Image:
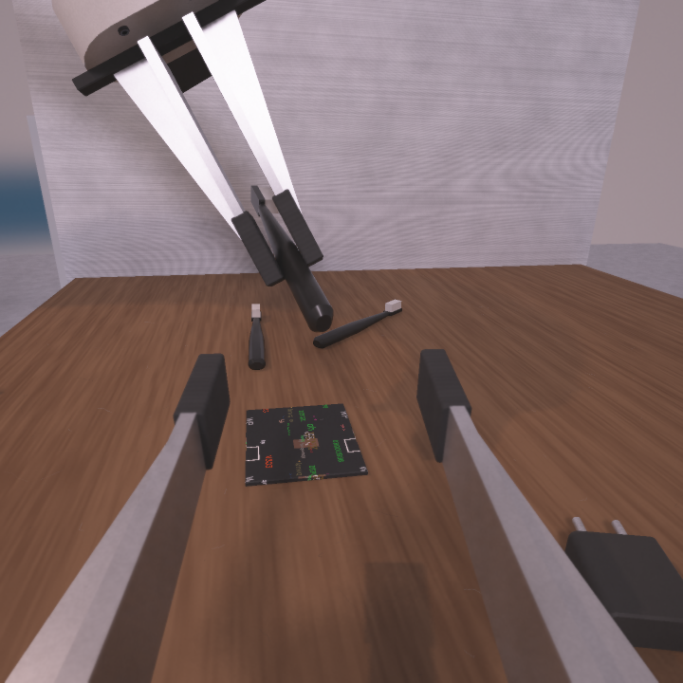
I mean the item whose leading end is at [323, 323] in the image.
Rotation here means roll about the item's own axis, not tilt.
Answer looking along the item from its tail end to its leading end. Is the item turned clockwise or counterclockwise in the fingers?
counterclockwise
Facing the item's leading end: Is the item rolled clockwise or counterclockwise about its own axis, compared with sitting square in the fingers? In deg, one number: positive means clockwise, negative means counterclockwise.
29
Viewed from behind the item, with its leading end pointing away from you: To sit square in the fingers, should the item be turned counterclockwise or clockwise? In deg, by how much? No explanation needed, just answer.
clockwise, 29°
